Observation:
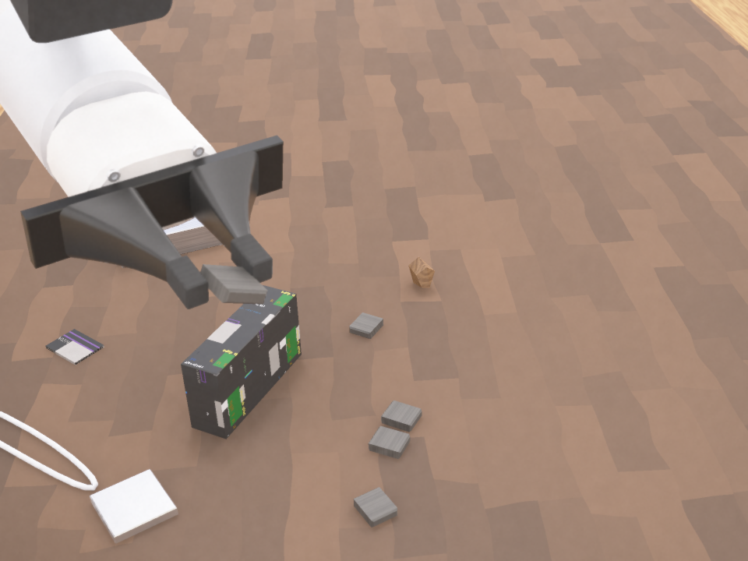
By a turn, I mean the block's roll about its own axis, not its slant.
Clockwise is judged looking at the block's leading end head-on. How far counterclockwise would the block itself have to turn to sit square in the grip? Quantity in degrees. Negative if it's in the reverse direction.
25
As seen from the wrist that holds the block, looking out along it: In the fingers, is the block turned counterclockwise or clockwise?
Counterclockwise
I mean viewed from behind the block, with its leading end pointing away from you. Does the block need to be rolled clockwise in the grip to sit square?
Yes
